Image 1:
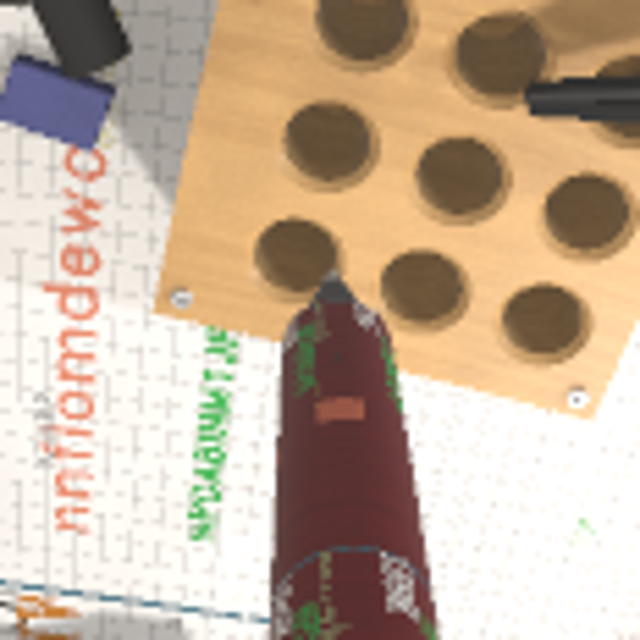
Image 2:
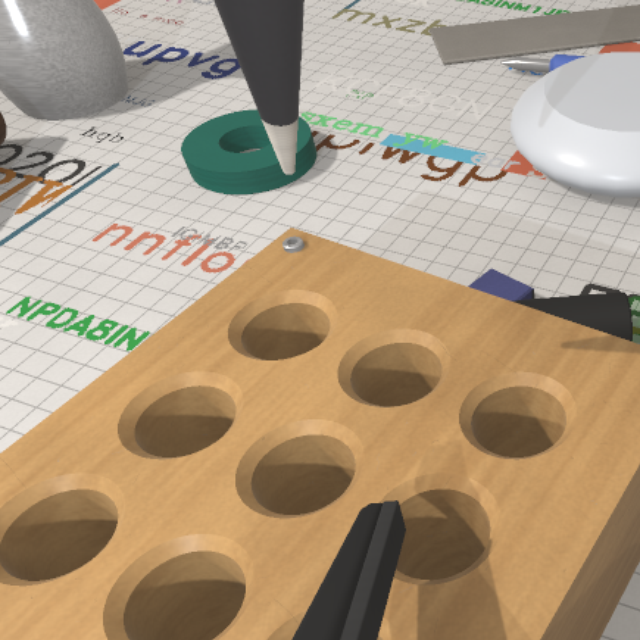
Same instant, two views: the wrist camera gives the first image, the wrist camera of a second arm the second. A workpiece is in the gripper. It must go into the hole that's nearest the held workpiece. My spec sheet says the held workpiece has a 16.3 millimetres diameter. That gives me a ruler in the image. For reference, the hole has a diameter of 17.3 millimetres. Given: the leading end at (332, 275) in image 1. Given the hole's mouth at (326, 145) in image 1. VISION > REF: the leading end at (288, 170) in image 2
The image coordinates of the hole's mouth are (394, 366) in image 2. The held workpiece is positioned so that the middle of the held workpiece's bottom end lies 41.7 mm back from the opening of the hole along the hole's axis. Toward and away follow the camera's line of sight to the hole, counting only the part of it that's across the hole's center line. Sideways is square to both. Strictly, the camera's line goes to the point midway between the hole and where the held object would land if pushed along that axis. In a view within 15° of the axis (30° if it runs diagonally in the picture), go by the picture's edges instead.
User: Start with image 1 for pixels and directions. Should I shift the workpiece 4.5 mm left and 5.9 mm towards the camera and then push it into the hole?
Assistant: No. Tilt the workpiece's back end 3° left and 12° away from the camera, pivoting on its leading end. Then make that move, and push it straight in.
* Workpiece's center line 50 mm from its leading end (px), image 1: (339, 385)
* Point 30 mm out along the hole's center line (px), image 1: (315, 211)
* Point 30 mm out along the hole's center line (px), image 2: (359, 230)
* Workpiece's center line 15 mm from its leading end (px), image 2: (272, 73)
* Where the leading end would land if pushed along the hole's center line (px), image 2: (355, 374)
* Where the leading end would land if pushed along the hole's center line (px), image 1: (345, 175)

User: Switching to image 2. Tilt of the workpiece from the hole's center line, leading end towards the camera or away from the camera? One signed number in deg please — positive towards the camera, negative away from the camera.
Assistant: -10
